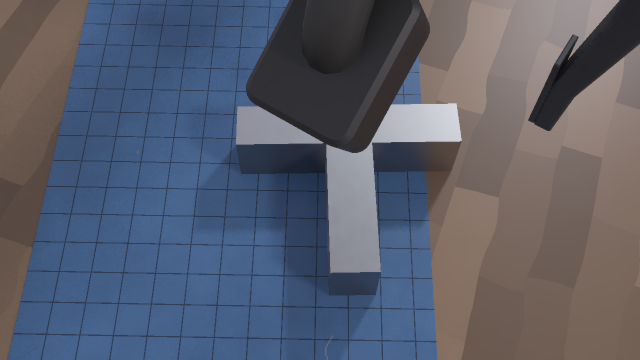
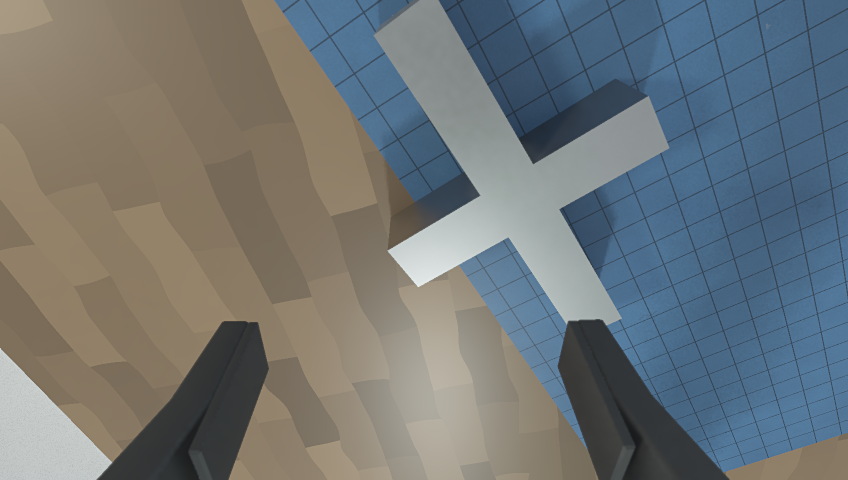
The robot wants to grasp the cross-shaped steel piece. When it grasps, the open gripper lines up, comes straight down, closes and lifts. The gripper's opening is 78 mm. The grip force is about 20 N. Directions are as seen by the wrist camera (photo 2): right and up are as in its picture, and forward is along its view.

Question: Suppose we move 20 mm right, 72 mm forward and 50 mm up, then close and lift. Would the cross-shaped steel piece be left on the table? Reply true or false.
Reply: true
